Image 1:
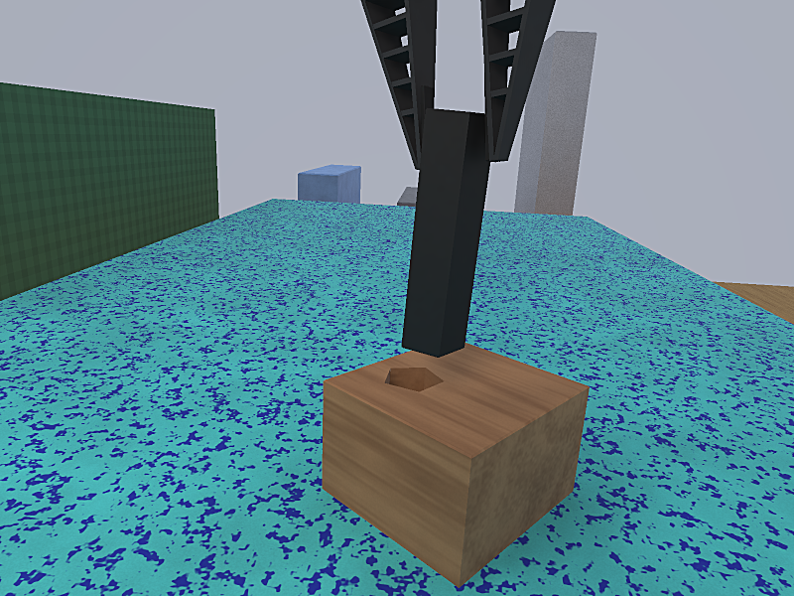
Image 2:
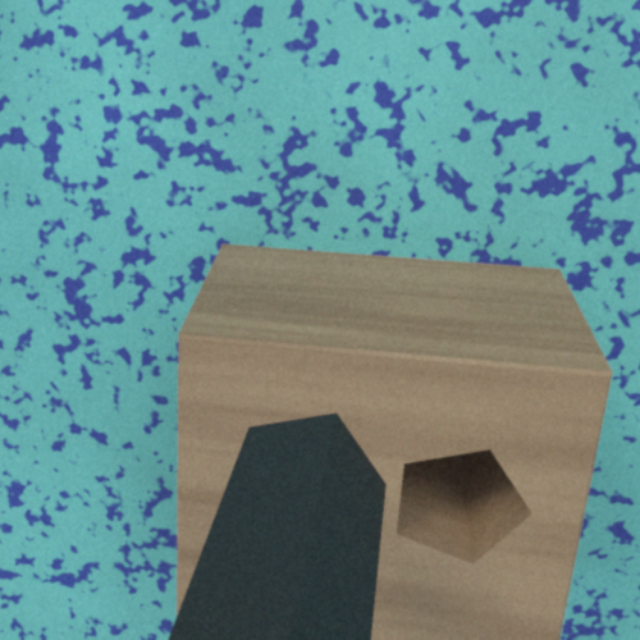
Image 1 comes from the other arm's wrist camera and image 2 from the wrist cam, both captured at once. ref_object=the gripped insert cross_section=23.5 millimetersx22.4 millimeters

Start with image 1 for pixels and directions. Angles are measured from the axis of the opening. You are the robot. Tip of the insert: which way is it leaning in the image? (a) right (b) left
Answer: b

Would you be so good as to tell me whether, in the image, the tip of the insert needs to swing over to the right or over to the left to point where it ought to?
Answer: It needs to swing 3° over to the right.

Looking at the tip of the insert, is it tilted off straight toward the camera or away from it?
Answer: Away

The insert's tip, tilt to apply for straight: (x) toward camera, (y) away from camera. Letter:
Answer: x

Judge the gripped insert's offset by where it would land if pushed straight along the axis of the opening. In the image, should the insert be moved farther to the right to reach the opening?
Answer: No

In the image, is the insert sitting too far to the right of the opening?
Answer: Yes

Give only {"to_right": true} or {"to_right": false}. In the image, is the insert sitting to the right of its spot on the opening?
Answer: {"to_right": true}

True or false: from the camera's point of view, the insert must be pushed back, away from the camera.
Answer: True

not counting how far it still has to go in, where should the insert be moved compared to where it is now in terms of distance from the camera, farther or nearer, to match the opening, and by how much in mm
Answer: farther, 37 mm
